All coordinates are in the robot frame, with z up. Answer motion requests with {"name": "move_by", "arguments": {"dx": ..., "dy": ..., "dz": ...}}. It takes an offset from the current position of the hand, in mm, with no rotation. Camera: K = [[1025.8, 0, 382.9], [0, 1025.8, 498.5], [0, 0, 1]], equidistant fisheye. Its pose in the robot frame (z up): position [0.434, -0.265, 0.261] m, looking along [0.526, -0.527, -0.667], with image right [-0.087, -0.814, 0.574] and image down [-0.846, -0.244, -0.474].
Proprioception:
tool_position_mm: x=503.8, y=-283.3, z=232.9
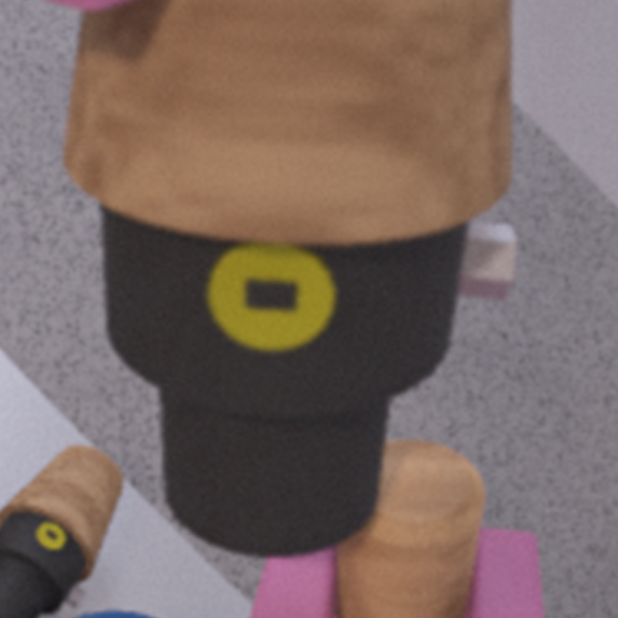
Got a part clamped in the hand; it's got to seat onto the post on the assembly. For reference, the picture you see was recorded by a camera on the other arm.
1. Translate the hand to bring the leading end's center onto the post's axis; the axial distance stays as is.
{"name": "move_by", "arguments": {"dx": 1.7, "dy": -12.0, "dz": 7.1}}
